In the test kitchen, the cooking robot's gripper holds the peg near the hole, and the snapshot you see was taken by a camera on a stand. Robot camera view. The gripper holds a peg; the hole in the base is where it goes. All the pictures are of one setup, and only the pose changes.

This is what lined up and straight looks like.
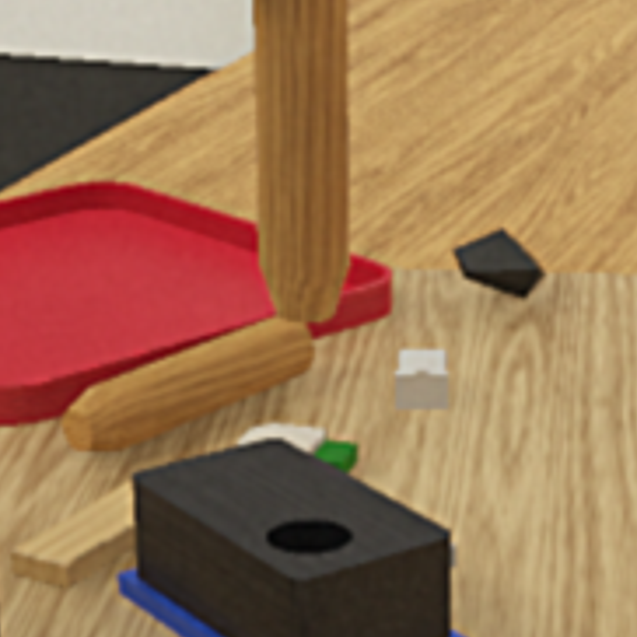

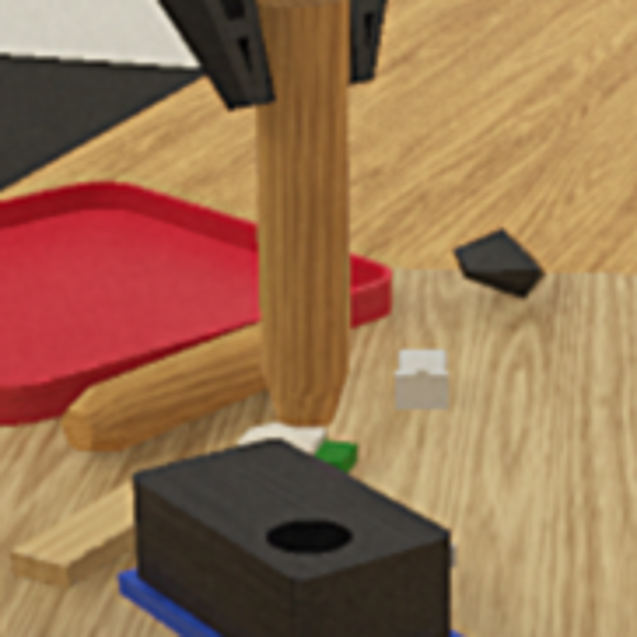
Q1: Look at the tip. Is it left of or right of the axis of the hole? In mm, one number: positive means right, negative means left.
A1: -0.1

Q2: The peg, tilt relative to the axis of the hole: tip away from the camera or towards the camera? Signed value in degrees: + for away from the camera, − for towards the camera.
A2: 0

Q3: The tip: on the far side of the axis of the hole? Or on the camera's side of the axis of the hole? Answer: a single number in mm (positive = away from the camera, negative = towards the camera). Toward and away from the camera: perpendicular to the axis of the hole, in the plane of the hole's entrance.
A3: 0.1
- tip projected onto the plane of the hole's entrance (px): (308, 536)

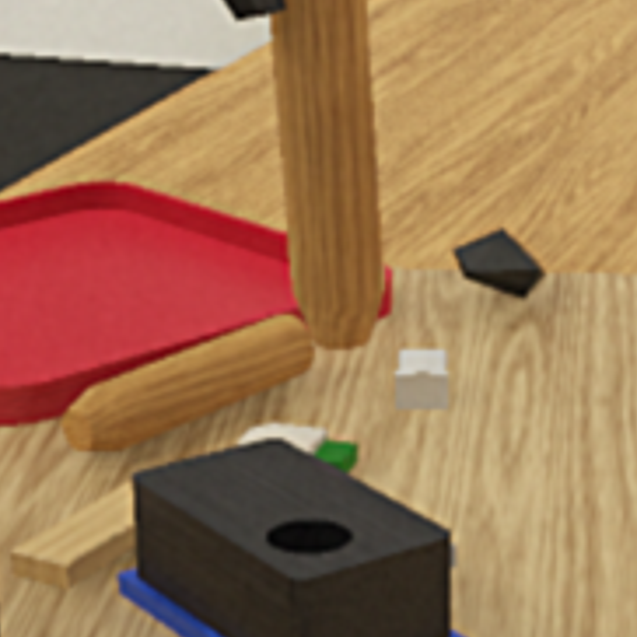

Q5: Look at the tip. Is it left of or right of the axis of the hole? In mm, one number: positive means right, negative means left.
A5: 8.1

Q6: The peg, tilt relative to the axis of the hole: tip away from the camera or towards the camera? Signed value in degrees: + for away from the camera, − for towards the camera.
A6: 5

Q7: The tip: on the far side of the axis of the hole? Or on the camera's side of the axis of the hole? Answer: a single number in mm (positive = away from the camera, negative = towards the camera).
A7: -10.2
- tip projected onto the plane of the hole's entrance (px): (344, 554)

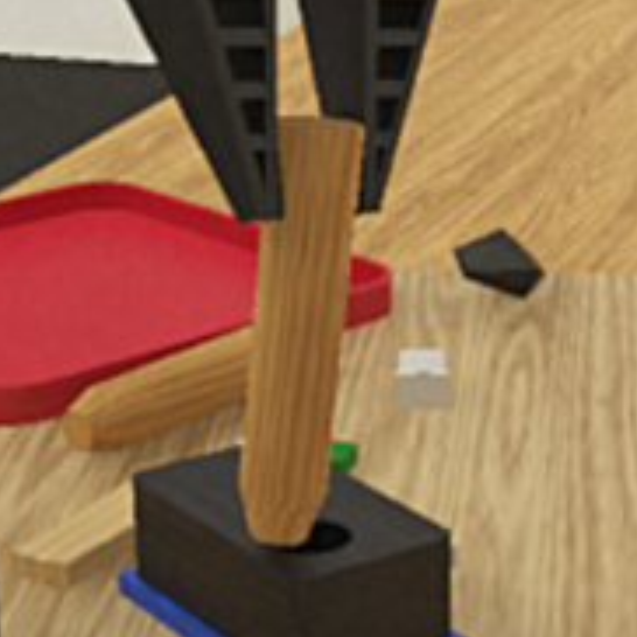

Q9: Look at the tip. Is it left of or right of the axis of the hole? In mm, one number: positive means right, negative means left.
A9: -7.1

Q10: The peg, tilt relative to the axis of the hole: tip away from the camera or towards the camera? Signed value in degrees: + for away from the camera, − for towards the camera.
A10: -6

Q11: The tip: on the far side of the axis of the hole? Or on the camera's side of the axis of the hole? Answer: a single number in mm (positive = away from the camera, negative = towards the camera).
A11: -6.1
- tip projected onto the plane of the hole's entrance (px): (278, 548)

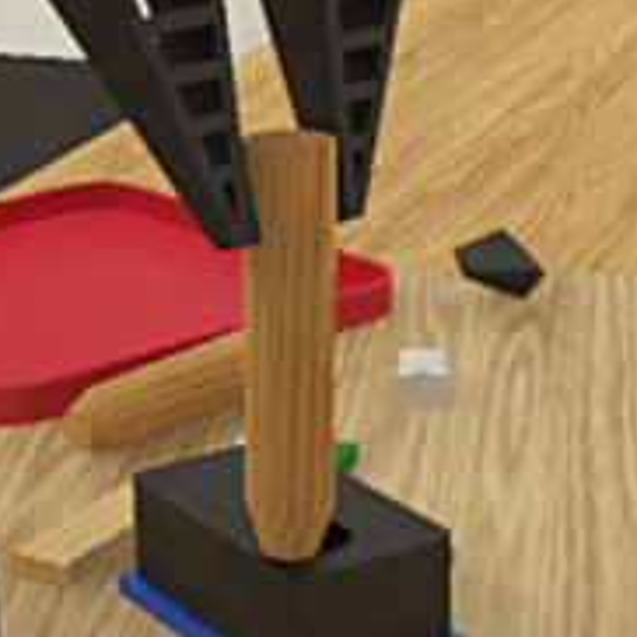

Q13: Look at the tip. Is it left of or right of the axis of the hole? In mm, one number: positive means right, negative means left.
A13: -4.4

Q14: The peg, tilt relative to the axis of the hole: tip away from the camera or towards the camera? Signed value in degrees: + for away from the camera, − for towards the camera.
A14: -2

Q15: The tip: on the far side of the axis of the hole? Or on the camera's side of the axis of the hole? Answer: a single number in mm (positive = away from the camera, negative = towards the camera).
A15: -8.3
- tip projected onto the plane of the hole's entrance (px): (290, 551)

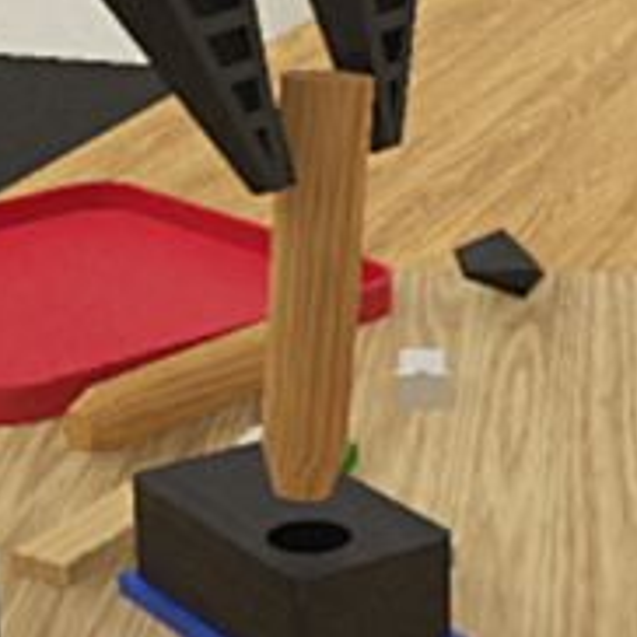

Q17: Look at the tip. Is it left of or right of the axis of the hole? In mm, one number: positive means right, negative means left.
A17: -1.5

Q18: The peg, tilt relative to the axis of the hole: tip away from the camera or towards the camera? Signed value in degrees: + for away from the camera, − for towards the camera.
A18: -5

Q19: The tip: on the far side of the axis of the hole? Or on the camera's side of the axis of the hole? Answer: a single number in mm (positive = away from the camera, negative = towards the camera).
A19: -1.2
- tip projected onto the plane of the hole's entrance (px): (302, 538)

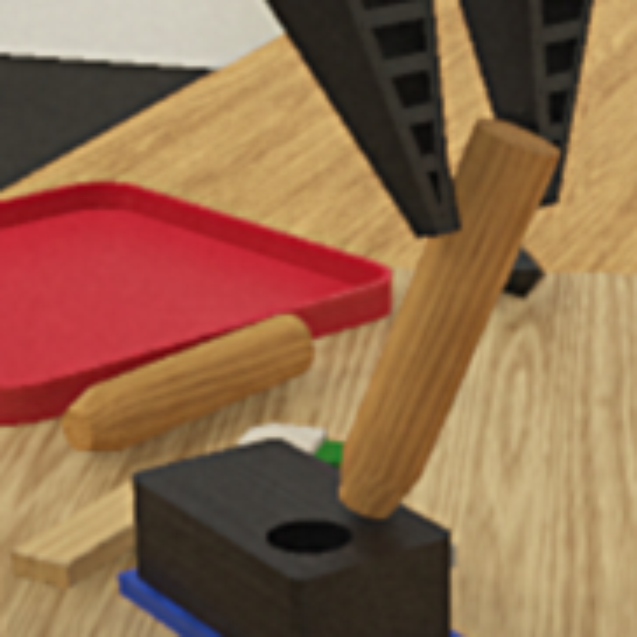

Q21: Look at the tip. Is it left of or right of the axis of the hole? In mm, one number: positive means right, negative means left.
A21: 13.0

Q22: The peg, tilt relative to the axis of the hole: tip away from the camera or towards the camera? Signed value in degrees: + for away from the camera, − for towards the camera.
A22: -1

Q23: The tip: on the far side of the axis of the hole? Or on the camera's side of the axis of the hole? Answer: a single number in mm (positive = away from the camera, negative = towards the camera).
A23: 12.7
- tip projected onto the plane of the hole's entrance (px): (364, 514)
